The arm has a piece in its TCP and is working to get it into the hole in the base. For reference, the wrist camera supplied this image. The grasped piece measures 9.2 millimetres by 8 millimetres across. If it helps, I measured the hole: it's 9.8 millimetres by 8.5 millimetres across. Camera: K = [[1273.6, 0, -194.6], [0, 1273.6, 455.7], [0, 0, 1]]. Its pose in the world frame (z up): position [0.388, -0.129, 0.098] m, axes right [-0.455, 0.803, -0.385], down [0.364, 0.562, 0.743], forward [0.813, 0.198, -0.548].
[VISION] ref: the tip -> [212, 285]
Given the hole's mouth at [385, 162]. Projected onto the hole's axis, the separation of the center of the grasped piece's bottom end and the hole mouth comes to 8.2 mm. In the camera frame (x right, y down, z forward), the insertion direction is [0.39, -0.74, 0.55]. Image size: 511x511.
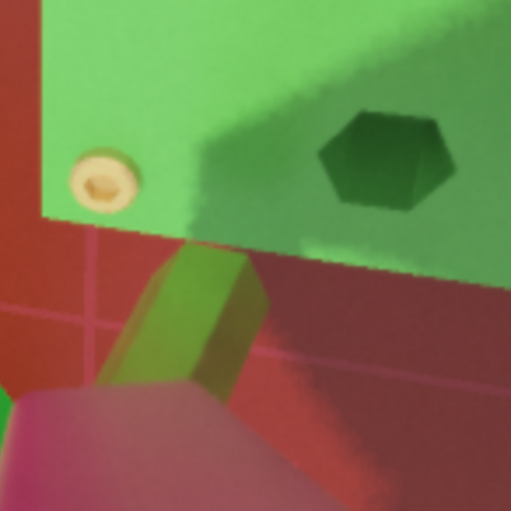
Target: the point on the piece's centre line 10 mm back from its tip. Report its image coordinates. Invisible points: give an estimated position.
[172, 365]
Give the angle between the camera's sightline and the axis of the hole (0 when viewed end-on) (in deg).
37°
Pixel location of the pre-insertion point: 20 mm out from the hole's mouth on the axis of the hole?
[344, 350]
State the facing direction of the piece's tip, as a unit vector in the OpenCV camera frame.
[0.47, -0.66, 0.58]
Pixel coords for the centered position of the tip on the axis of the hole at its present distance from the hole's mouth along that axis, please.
[370, 233]
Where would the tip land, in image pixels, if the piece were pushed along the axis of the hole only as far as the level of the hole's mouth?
[233, 218]
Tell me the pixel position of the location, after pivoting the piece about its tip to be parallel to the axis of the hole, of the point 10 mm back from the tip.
[183, 376]
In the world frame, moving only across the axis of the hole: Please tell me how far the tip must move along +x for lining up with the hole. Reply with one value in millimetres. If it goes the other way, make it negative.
-12.1
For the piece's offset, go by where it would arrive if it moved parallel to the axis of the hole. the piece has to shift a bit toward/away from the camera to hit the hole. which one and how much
toward, 7.9 mm
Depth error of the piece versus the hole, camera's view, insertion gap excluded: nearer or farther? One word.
farther
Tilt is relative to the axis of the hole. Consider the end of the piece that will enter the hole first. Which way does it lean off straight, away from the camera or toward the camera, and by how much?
Away from the camera, 5°
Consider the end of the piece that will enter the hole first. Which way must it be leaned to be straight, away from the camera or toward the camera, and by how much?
Toward the camera, 5°
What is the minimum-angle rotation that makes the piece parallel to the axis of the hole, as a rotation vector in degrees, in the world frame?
[-7, 1, 0]
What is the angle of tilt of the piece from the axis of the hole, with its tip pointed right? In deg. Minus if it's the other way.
+5
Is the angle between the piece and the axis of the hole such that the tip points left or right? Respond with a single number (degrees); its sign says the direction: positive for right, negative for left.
+5
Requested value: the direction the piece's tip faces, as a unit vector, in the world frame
[0.02, 0.12, -0.99]
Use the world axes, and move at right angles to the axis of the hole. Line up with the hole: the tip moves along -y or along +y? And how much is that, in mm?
+y, 3.4 mm
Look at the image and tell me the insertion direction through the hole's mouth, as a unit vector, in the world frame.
[0.00, 0.00, -1.00]
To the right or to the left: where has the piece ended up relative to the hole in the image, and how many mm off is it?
To the left, 9.8 mm
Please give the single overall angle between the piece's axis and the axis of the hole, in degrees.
7°
